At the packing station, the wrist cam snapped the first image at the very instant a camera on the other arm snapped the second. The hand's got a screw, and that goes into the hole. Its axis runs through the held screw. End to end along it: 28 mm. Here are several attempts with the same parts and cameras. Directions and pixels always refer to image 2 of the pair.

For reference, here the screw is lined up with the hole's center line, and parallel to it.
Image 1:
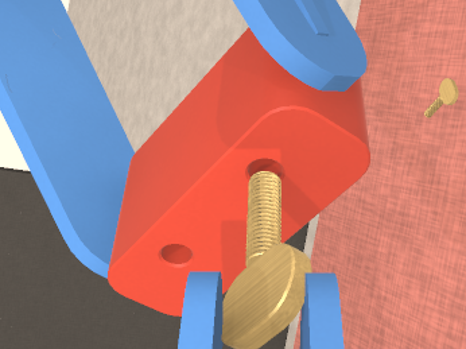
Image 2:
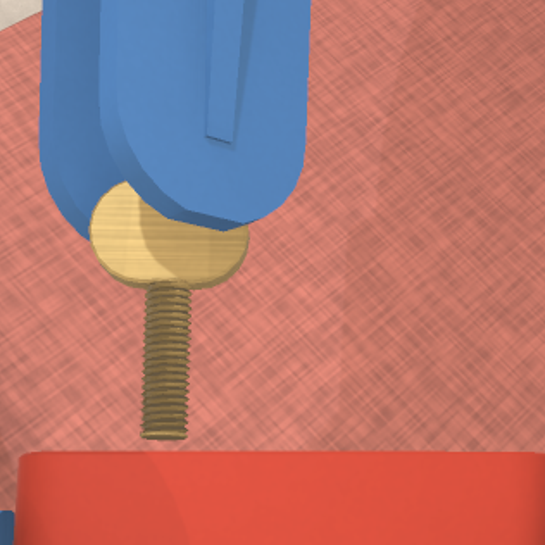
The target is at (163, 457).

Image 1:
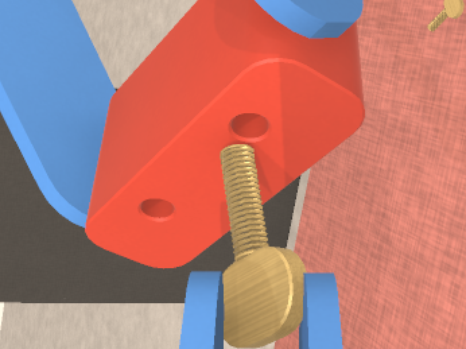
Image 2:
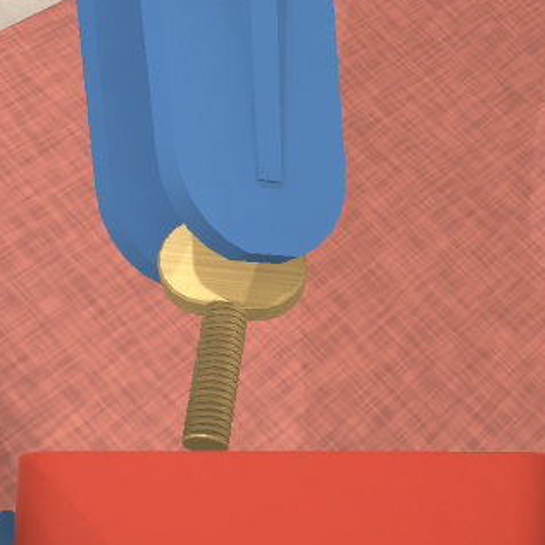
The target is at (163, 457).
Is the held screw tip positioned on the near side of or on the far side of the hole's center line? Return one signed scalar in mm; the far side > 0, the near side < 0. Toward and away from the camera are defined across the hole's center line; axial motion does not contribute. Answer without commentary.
0.3

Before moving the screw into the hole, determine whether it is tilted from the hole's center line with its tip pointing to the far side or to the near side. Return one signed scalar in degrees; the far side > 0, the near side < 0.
-16
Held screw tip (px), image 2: (204, 446)
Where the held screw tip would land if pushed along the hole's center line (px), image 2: (204, 457)
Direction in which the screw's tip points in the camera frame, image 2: [-0.08, 0.88, -0.47]

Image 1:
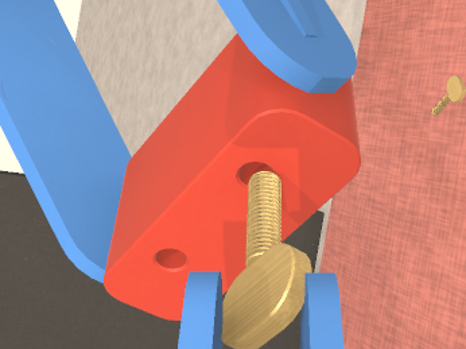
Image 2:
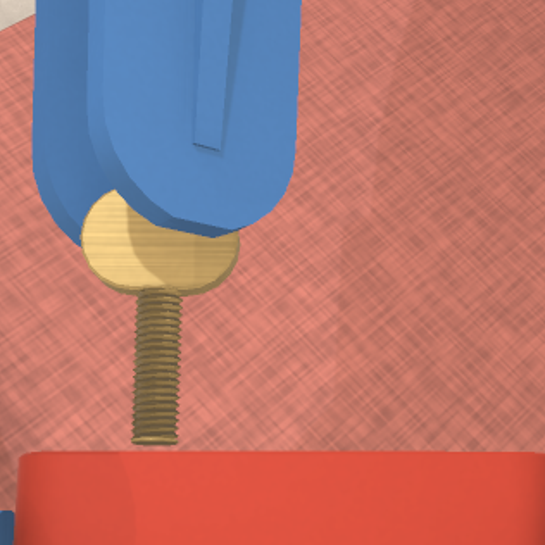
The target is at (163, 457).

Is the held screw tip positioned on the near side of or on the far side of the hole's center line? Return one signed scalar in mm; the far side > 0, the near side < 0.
1.1

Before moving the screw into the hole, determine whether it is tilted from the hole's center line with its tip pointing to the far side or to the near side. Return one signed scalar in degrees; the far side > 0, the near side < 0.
0
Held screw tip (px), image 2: (154, 443)
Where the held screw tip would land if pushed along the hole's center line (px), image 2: (154, 458)
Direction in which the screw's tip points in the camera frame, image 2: [0.00, 0.98, -0.19]

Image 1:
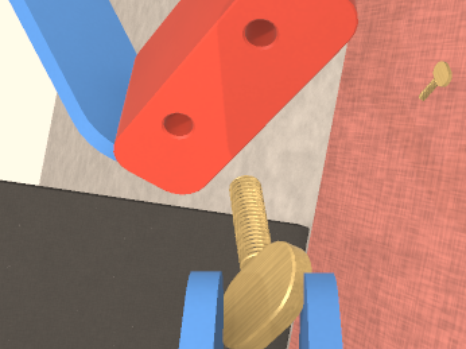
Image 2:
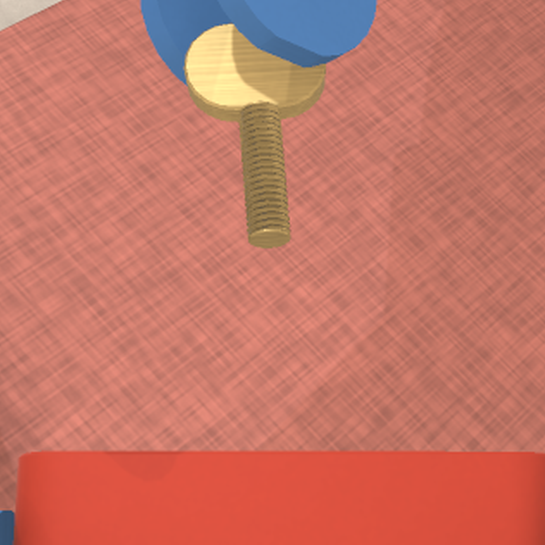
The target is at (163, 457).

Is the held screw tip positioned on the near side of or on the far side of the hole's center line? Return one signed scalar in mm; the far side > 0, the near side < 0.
4.6

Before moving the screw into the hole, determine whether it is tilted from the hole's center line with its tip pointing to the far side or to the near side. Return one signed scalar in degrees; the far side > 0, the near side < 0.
-7
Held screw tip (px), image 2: (269, 240)
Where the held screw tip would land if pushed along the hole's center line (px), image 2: (266, 462)
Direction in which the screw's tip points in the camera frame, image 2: [0.10, 0.95, -0.29]

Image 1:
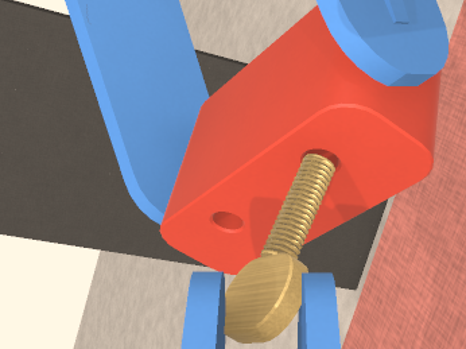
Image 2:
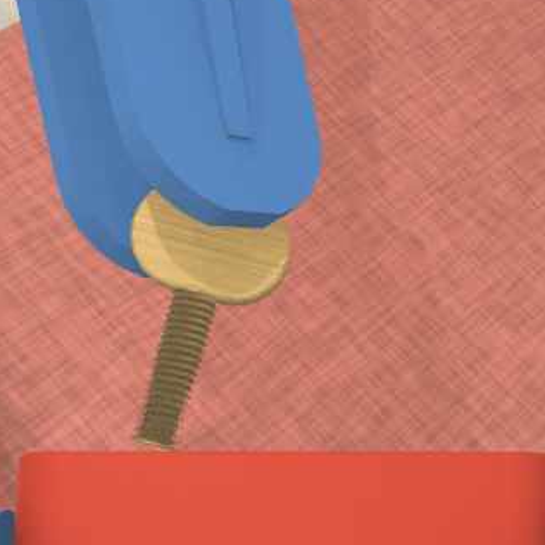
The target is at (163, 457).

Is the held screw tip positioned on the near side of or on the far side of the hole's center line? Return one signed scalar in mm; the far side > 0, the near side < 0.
-0.6

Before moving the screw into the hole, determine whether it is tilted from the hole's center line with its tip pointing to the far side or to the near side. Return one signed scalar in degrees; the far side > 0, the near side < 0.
6
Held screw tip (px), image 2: (152, 445)
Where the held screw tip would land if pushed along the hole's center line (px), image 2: (152, 456)
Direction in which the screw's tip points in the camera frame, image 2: [-0.25, 0.96, -0.14]

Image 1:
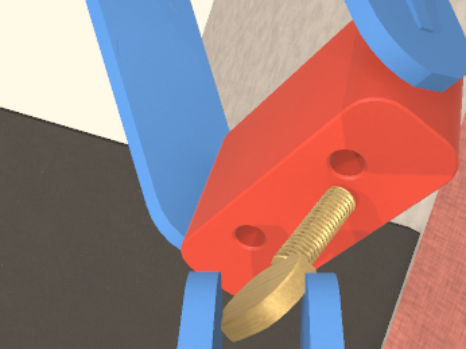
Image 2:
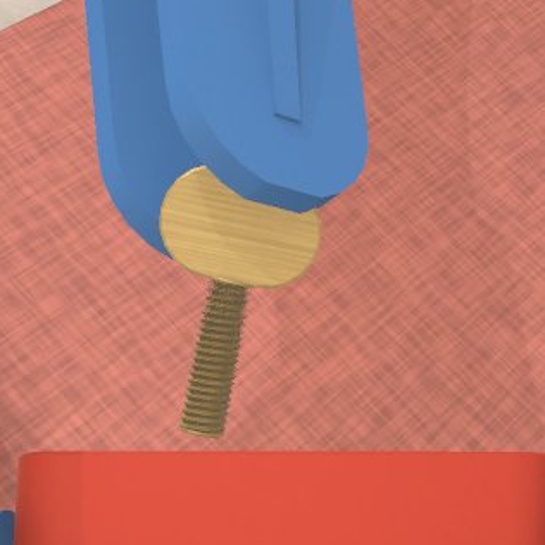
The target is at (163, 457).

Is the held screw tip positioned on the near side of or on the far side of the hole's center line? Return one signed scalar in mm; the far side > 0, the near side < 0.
2.2

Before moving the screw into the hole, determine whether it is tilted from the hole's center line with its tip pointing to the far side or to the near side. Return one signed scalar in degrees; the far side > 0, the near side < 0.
17
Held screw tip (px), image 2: (201, 432)
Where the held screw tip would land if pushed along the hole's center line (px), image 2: (200, 459)
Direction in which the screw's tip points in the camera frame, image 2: [-0.20, 0.98, 0.07]
